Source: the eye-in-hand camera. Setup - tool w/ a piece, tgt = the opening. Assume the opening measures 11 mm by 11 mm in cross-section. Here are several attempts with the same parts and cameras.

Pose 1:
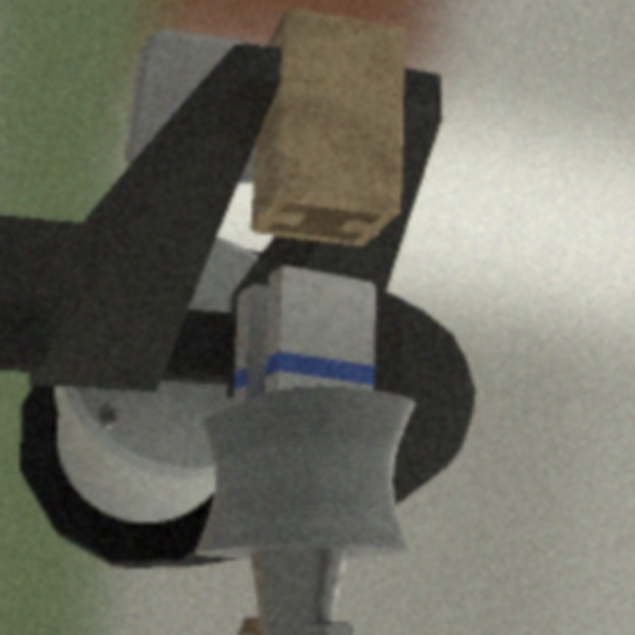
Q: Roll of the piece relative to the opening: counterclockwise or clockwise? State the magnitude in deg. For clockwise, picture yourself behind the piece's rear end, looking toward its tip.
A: 13.6° clockwise
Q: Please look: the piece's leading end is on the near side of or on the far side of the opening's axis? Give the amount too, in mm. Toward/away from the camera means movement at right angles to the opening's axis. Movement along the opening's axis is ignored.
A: 13 mm to the near side
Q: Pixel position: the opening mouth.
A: x=322, y=222

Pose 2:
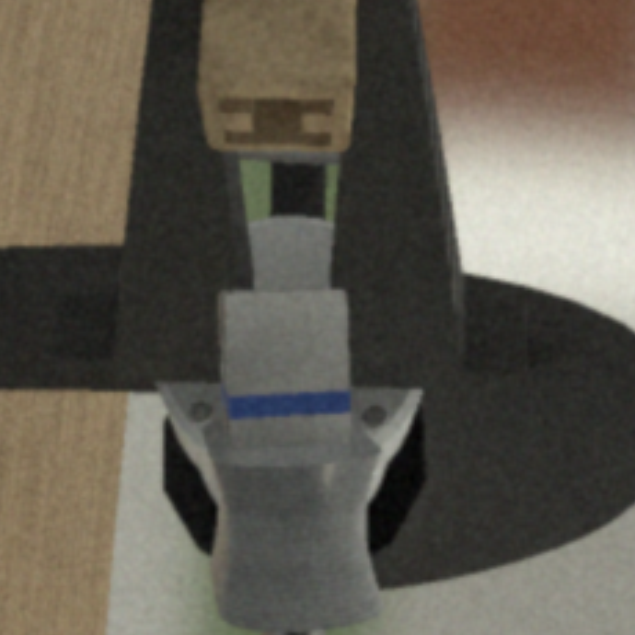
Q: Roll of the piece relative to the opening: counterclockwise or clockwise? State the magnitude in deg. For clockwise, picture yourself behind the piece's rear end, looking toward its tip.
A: 7.6° clockwise
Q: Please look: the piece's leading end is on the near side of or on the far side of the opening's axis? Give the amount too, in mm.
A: 5 mm to the near side
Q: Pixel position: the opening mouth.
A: x=276, y=122

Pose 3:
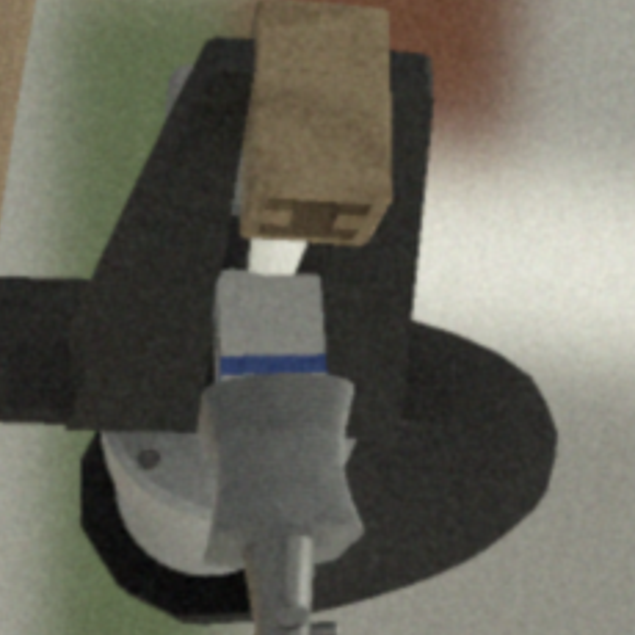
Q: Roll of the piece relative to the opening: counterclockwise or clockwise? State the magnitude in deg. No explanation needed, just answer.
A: 0.8° counterclockwise
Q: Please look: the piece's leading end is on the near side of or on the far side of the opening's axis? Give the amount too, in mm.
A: 0 mm
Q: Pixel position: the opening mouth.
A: x=312, y=219

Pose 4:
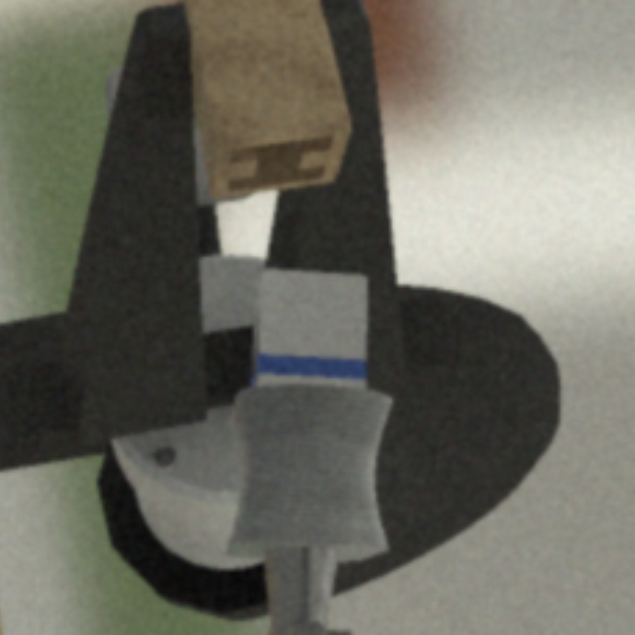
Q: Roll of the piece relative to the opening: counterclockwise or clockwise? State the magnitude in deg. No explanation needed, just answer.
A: 0.7° clockwise
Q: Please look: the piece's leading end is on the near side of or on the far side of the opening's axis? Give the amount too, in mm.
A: 2 mm to the near side
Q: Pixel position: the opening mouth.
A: x=278, y=164

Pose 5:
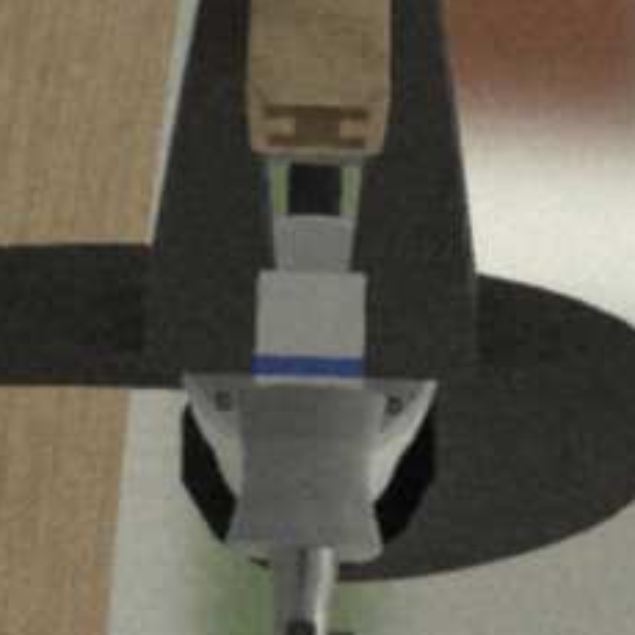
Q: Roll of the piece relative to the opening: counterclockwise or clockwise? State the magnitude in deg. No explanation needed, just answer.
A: 0.0°
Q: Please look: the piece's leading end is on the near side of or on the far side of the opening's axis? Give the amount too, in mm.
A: 0 mm
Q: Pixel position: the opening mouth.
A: x=316, y=127

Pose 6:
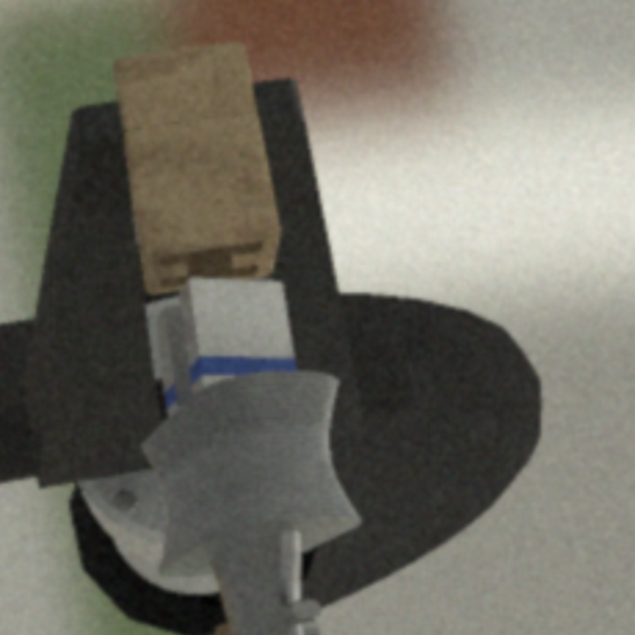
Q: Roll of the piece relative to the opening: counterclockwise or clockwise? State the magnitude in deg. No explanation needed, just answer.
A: 21.3° clockwise
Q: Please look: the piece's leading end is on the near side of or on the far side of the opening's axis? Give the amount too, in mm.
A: 2 mm to the near side
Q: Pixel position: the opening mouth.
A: x=210, y=265

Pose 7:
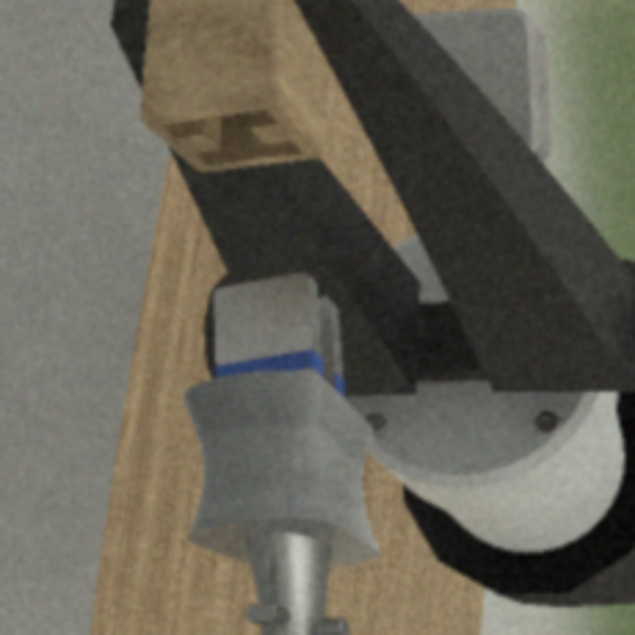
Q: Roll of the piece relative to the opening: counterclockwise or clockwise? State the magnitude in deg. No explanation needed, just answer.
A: 0.8° clockwise
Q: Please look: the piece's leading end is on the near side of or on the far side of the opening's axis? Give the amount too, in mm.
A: 12 mm to the far side
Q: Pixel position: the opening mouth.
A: x=234, y=139

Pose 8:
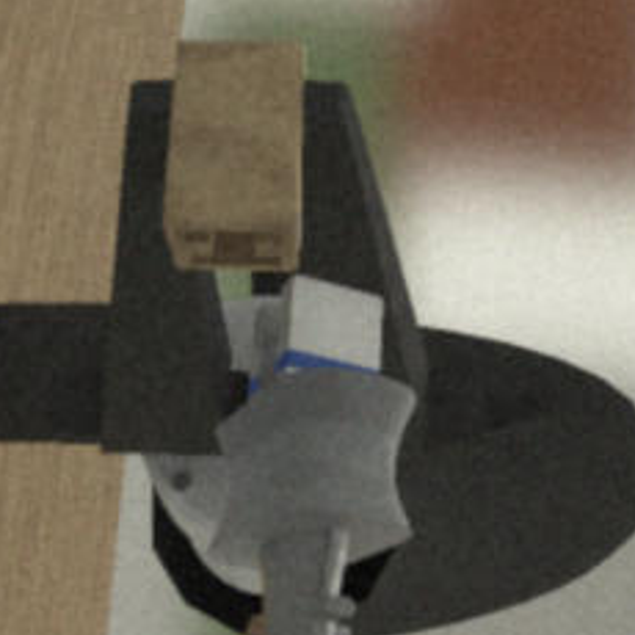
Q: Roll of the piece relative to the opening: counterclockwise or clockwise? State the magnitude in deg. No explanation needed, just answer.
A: 24.5° clockwise
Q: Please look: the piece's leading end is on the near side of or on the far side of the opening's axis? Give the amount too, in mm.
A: 2 mm to the near side
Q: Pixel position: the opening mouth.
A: x=233, y=249
